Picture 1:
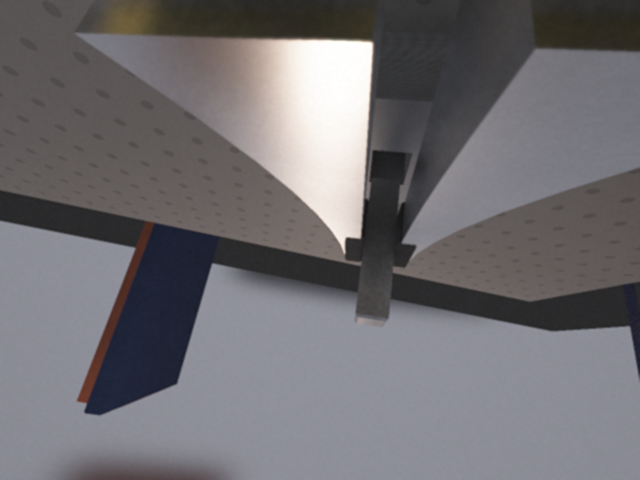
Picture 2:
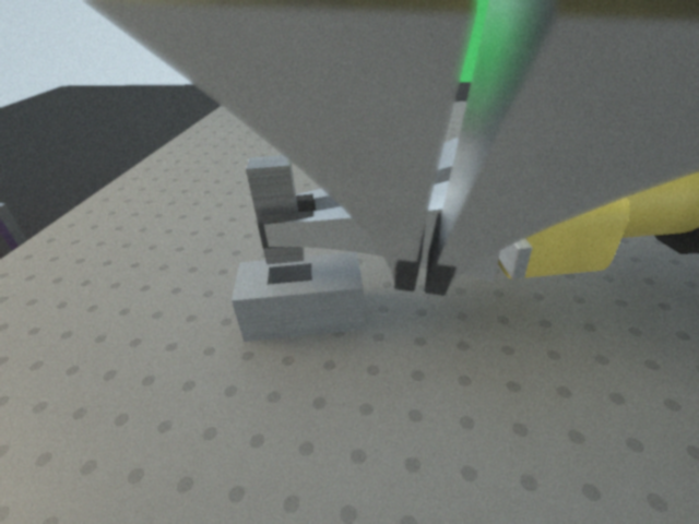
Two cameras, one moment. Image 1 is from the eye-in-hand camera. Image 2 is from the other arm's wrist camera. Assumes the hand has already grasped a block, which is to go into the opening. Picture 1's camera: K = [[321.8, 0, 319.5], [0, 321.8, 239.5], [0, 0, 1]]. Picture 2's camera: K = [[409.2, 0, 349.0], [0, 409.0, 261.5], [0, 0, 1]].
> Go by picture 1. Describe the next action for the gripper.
It's lined up and straight, so guide it straight in.
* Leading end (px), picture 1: [383, 189]
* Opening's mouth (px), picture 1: [389, 168]
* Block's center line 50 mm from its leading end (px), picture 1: [371, 306]
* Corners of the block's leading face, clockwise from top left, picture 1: [374, 177], [397, 179], [392, 200], [371, 198]
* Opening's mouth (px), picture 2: [290, 273]
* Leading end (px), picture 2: [285, 257]
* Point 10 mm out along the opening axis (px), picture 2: [287, 259]
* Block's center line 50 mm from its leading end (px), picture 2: [270, 171]
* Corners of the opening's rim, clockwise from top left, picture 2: [269, 267], [311, 263], [312, 280], [266, 284]
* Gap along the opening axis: 10.0 mm
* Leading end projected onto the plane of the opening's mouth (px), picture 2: [288, 272]
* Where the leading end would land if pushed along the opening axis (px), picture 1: [385, 169]
